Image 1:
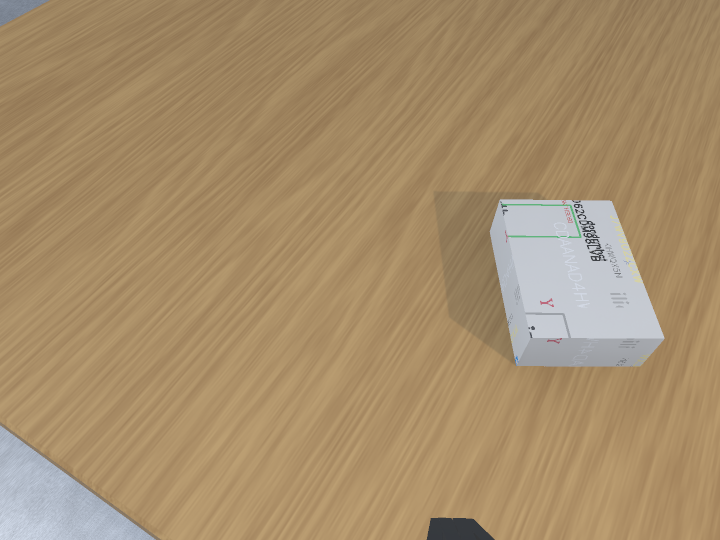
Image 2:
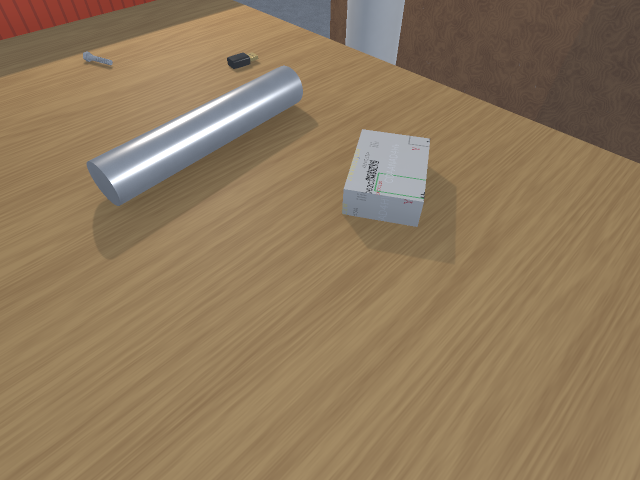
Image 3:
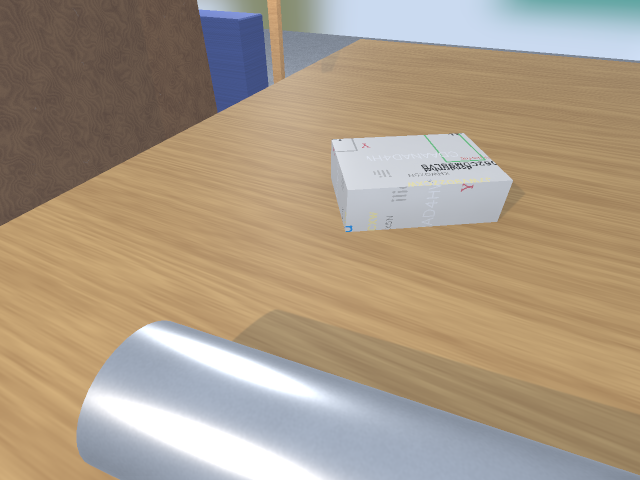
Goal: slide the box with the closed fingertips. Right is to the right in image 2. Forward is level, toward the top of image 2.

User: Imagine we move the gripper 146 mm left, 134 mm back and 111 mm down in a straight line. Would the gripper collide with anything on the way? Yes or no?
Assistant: Yes
